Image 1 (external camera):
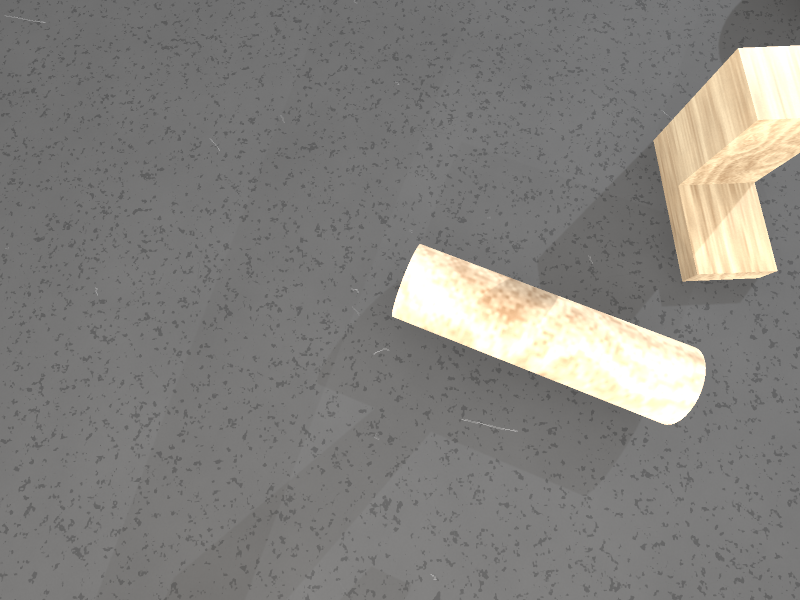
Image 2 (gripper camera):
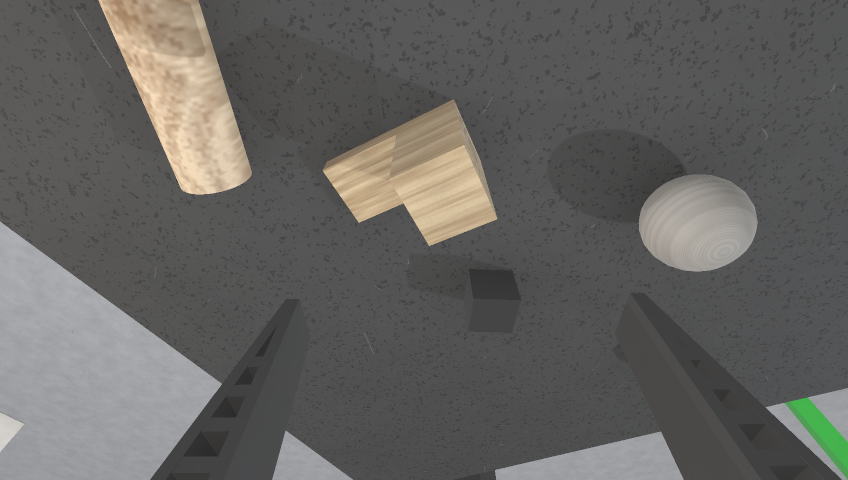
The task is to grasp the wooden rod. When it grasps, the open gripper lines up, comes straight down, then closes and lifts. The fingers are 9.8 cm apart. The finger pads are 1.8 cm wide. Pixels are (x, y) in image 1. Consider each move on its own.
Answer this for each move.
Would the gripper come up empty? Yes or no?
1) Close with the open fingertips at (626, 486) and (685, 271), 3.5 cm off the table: Yes
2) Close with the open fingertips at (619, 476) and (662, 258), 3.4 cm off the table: Yes
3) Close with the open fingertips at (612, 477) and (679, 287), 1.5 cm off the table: No
